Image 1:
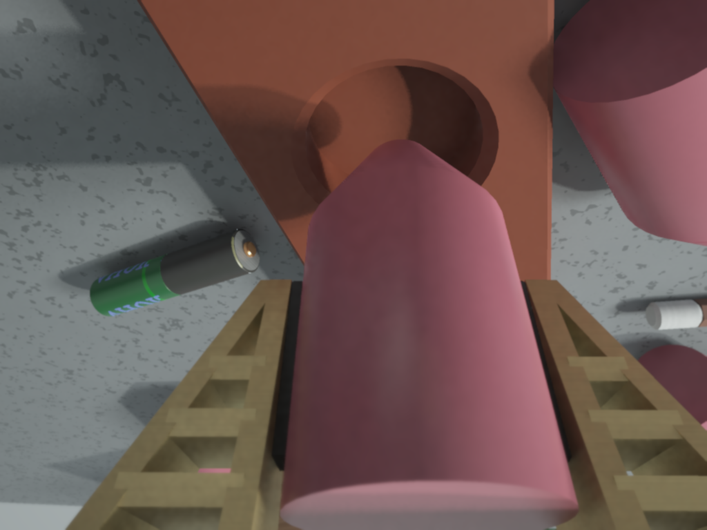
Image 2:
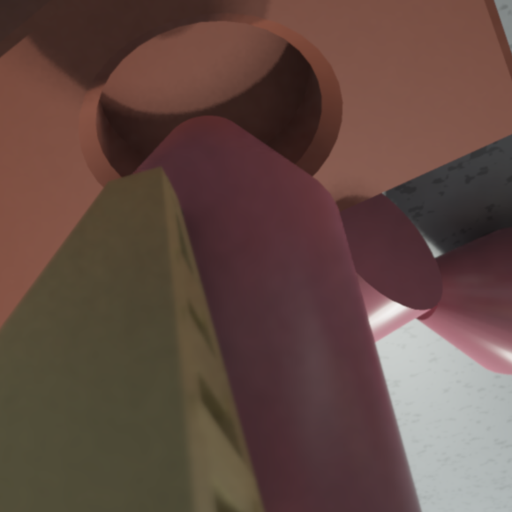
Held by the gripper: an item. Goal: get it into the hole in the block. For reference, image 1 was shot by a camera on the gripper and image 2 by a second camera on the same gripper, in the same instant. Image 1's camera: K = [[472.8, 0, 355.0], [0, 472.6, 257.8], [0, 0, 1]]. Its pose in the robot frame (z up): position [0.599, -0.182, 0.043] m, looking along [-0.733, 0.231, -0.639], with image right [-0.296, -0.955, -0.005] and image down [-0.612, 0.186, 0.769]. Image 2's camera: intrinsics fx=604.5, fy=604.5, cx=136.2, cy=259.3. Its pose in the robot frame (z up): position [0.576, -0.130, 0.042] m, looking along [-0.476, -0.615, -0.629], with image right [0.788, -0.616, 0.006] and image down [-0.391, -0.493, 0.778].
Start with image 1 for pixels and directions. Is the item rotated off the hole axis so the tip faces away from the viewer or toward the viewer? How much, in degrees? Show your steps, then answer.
If it were straight, the item would be seen about 39° from end-on
It's seen about 40° from end-on
Its rear end leans 40 - 39 = 1° away from the viewer, so its tip points toward the viewer
So: toward, 1 degree
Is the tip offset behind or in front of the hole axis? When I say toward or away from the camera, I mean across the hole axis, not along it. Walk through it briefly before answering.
Image 1: tip at (399, 166), hole at (393, 157)
Image 2: tip at (205, 148), hole at (208, 135)
Let g be the gap along the axis, d the offset away from image 1's camera, and s the offset to the right in image 1
s ≈ 0.7 mm
In image 1 it looks 1.4 mm out along the axis: 0.62 g + 0.78 d - 0.01 s = 1.4
In image 2 it looks -0.6 mm across the axis (right is positive): -0.95 d + 0.3 s = -0.6
Solving: g = 1.2 mm, d = 0.9 mm
So: behind
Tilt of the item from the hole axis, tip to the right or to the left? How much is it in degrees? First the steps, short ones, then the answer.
Tip at (399, 166)
30 mm back along its center line: (411, 336)
If it were straight, that would be at (413, 334)
The difference has a component of 1.7 px to the left
At about 8.77 px/mm, that's 1.7 / 8.77 = 0.2 mm
Its rear end leans asin(0.2 / 30) = 0° that way
So: 0 degrees
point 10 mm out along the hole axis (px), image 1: (397, 201)
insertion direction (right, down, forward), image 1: [0.00, -0.77, 0.64]
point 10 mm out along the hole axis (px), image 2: (215, 193)
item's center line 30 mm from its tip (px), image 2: (225, 366)
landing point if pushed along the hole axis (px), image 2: (204, 142)
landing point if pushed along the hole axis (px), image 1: (398, 160)
